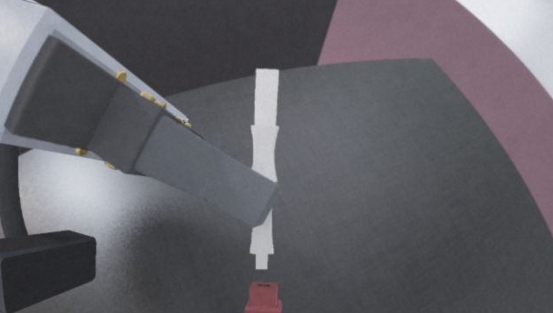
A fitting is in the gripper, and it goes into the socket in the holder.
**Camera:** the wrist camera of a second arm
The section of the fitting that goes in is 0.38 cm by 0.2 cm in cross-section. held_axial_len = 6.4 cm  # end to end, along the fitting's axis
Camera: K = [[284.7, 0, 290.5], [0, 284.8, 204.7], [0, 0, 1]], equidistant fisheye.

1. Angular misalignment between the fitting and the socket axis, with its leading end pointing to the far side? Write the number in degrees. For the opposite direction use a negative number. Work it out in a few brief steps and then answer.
Leading end at [261, 268]
50 mm back along its center line: [265, 113]
If it were straight, that would be at [265, 115]
The difference has a component of 2.4 px to the near side
At about 0.86 px/mm, that's 2.4 / 0.86 = 2.8 mm
Its tail end leans asin(2.8 / 50) = 3° that way, so its leading end points to the far side
Answer: 3

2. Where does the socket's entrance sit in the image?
[264, 285]

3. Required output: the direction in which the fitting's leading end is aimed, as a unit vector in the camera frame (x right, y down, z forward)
[-0.03, 1.00, 0.09]

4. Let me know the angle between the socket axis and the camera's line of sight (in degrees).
72

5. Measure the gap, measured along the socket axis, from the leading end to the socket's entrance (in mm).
6.7

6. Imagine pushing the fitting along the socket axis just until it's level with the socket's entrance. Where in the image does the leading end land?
[261, 287]
